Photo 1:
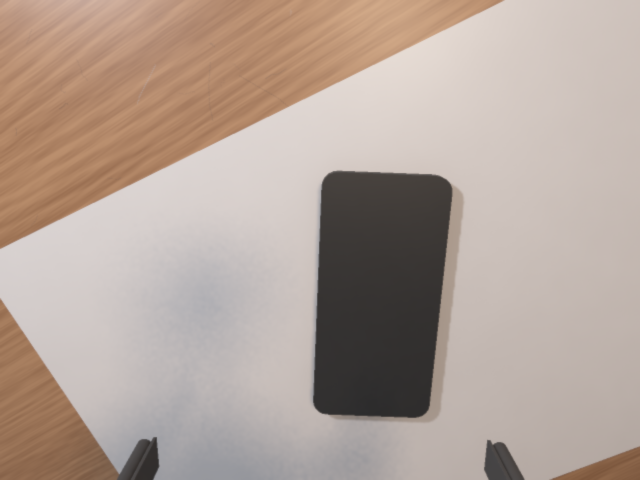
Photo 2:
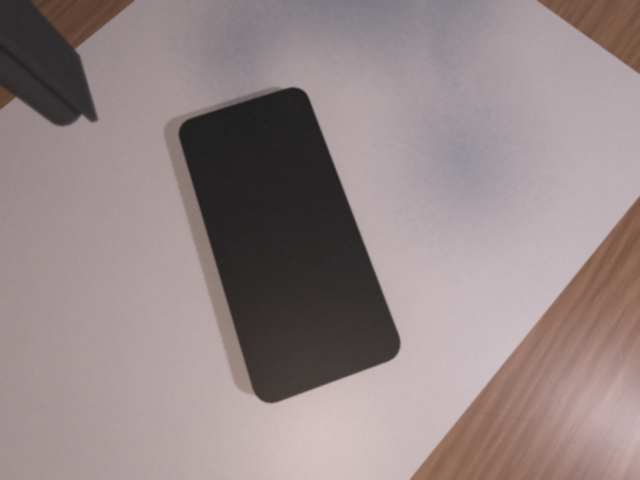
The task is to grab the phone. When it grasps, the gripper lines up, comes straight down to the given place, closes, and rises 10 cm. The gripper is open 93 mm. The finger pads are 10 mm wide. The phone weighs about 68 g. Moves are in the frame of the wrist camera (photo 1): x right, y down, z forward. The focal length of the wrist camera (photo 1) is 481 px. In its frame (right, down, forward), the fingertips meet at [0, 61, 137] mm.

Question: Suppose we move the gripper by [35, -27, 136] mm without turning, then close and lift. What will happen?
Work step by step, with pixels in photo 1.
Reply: Open fingertips: [300, 298] and [464, 299]
Their height above the table: 4 mm
Way in: clear.
The fingers overlap it by 4 mm from their tips.
Width at the pads: 69 mm
Once gripped, the pads press on it head-on.
Weight: about 68 g
Center of mass: [377, 300], 2 mm horizontally from the middle of where it's gripped
The pads can hold that.
Answer: It's held firmly, and lifts cleanly.

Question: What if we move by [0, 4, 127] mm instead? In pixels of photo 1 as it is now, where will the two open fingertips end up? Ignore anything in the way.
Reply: [236, 357] and [405, 358]

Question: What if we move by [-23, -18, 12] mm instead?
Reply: [98, 374] and [398, 377]

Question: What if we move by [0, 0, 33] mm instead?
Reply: [189, 410] and [453, 412]
